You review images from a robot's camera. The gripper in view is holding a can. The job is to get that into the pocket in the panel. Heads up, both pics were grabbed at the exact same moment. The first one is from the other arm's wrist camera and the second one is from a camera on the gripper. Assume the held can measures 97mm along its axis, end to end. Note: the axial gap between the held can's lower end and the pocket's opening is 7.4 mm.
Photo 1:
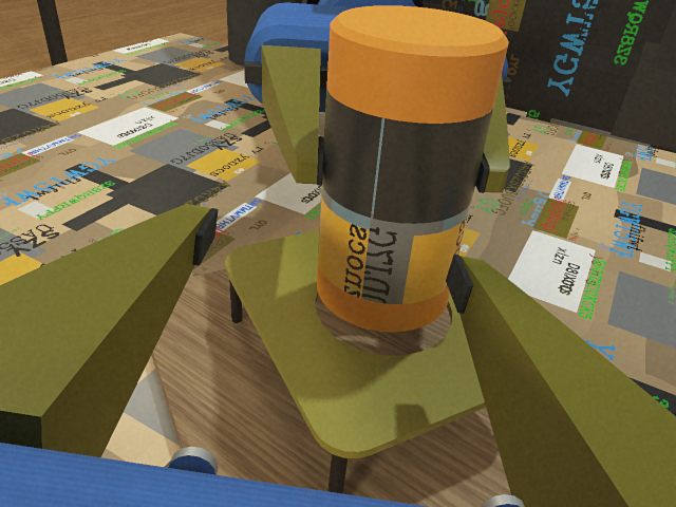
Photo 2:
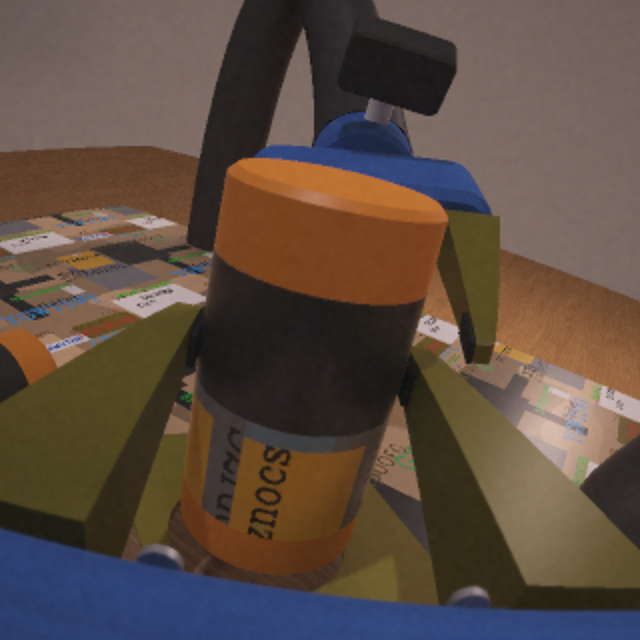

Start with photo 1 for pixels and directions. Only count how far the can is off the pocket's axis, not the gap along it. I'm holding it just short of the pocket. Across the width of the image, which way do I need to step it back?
To the right.
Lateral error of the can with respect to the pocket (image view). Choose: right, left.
Left
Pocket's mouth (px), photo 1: (383,305)
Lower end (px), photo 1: (381,290)
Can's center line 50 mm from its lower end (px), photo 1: (398,172)
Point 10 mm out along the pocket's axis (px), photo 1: (386,285)
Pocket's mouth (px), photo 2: (257,532)
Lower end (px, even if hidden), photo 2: (266,516)
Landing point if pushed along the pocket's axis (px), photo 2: (262,534)
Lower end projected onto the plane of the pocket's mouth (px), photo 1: (379,304)
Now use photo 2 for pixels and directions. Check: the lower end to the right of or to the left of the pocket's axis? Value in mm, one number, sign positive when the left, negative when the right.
-2
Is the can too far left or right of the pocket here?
right
